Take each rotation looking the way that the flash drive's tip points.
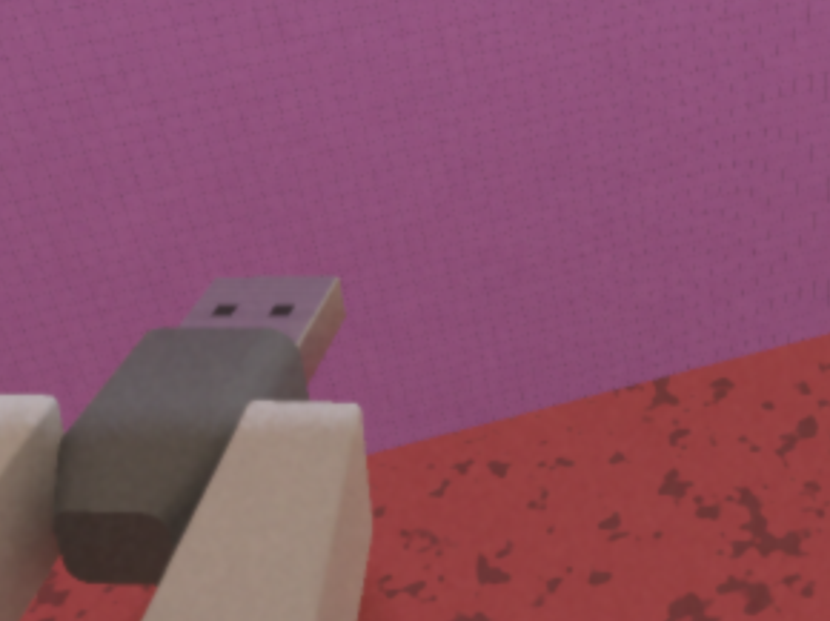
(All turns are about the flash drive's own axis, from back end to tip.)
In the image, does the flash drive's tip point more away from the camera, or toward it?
away
